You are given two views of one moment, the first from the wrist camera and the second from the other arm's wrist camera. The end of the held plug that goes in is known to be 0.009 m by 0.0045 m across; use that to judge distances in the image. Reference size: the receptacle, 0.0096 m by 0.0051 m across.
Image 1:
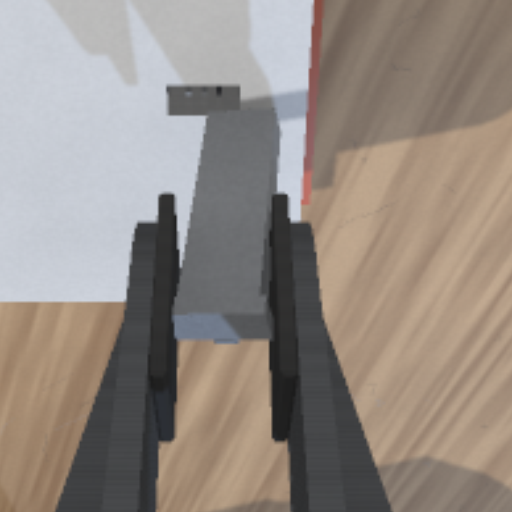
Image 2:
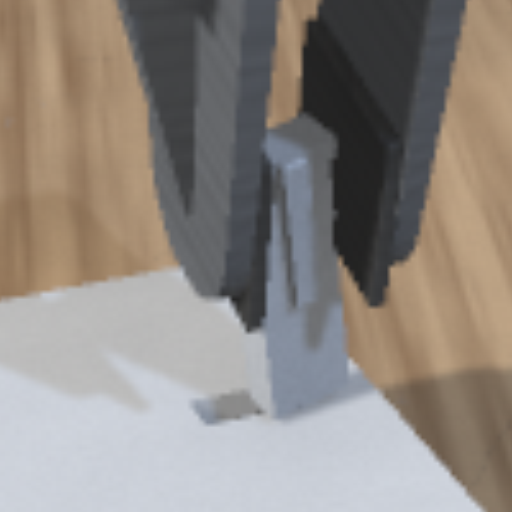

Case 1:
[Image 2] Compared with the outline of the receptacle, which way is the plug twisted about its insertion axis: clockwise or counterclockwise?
It's twisted counterclockwise.
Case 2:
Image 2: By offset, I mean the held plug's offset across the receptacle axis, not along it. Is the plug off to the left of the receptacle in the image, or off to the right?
It's off to the right.
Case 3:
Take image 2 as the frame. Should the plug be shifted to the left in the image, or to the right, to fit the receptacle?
It should be shifted to the left.
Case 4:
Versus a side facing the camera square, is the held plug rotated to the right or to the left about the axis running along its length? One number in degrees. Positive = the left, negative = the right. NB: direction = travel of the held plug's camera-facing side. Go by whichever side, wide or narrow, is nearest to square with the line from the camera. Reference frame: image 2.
-30
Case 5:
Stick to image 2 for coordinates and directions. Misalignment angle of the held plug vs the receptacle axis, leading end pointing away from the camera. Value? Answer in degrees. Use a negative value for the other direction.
9
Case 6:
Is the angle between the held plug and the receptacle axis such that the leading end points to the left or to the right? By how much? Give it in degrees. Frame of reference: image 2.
3° right
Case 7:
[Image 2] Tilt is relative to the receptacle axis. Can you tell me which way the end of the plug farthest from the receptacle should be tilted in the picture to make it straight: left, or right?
Right
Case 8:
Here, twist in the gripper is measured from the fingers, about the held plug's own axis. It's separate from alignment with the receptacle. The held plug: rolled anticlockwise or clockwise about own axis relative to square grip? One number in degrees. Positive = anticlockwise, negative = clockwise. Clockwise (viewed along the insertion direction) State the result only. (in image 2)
11
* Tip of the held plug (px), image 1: (244, 120)
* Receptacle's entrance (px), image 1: (203, 100)
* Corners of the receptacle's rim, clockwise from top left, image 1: (166, 85), (240, 85), (239, 115), (167, 115)
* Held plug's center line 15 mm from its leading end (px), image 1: (233, 215)
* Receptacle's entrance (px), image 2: (242, 404)
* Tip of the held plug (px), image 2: (300, 393)
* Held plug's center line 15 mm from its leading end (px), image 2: (287, 271)
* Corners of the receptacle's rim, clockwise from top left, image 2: (188, 402), (277, 383), (296, 406), (206, 425)
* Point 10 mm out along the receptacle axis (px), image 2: (237, 315)
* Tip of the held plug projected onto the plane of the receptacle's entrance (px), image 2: (300, 404)
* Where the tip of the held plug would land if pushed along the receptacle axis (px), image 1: (244, 114)
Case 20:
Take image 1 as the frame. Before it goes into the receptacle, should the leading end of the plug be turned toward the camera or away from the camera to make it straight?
away
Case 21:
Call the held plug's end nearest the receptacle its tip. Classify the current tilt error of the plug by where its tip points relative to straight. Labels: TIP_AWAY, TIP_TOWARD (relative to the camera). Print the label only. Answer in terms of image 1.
TIP_TOWARD
